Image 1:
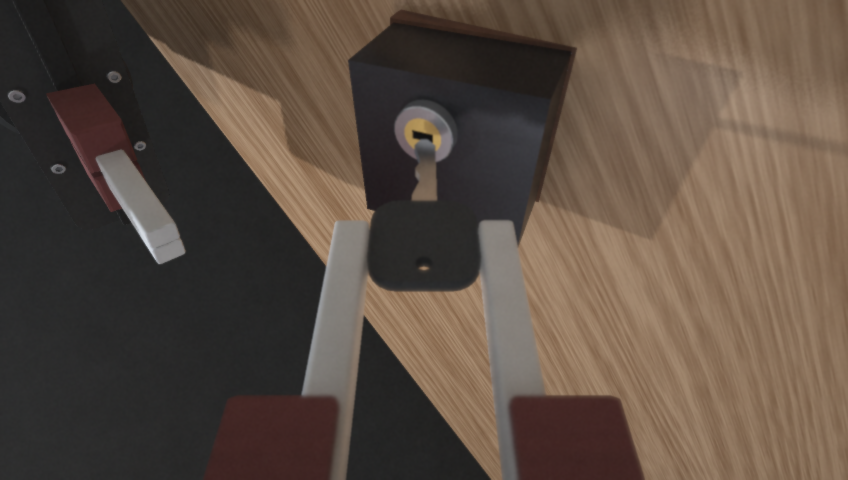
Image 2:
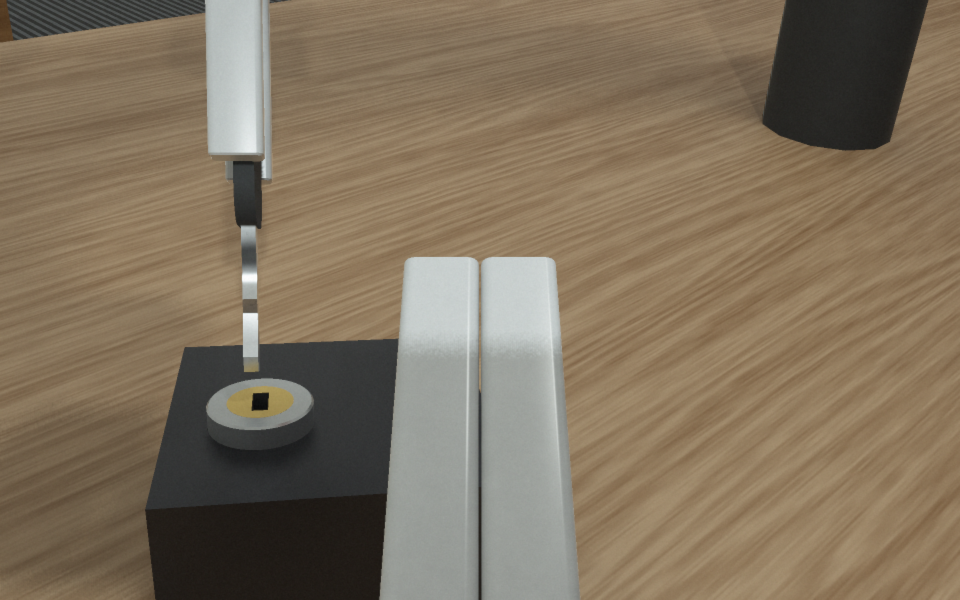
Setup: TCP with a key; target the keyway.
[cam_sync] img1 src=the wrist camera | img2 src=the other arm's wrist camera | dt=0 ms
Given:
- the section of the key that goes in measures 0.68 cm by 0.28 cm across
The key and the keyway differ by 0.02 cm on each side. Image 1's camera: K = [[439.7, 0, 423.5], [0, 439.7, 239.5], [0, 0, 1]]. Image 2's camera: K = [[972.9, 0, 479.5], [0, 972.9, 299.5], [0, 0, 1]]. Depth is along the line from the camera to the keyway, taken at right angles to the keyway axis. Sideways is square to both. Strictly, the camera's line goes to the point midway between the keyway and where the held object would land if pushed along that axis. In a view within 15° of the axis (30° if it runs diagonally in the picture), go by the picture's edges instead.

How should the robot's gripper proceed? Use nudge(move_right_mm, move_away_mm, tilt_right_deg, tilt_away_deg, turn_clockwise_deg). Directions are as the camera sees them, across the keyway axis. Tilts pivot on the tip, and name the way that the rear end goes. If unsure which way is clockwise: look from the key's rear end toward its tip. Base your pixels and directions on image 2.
nudge(1.3, -2.8, -2, -23, 0)
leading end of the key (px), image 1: (424, 143)
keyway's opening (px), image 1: (422, 136)
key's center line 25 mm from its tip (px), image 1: (424, 197)
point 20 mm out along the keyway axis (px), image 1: (396, 172)
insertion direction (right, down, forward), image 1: [0.39, -0.67, 0.63]
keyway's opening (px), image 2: (260, 401)
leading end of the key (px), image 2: (251, 371)
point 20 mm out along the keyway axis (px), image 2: (254, 307)
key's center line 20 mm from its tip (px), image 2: (249, 269)
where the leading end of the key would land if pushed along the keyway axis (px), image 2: (253, 395)
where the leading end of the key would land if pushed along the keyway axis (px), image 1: (430, 134)

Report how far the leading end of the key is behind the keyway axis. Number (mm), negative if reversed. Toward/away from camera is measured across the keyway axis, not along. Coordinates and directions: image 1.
-2.6
